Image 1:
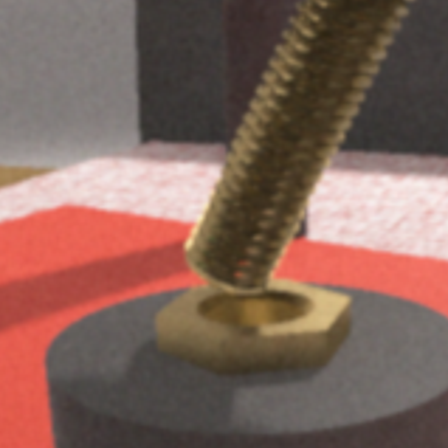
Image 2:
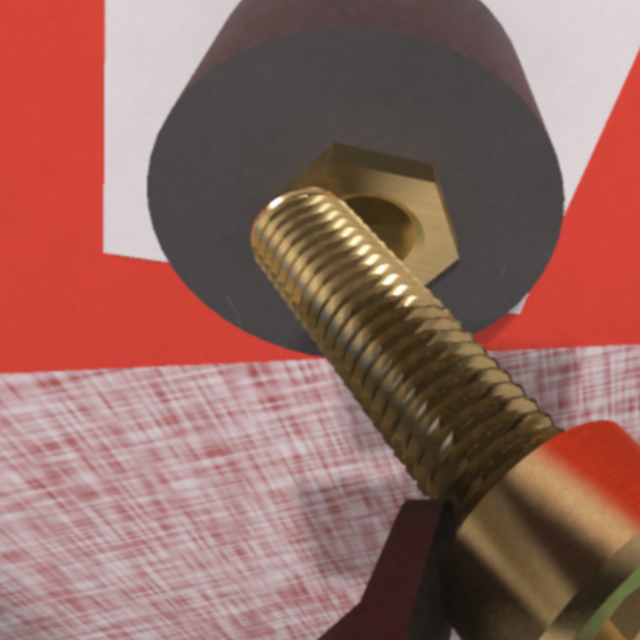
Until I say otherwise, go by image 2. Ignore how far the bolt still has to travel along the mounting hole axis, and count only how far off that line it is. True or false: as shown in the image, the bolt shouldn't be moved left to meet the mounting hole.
True

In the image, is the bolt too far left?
Yes

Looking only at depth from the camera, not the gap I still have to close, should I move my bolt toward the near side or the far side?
Toward the far side.

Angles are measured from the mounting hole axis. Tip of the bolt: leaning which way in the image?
Left

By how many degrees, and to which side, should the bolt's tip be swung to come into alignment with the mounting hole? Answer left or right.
28 degrees, right

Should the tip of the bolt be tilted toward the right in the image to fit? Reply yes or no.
yes
